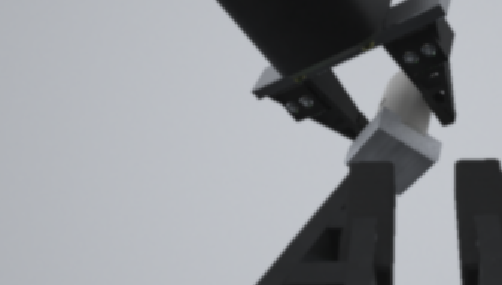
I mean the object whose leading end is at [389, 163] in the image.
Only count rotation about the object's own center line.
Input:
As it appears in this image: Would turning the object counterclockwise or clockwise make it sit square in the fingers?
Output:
clockwise
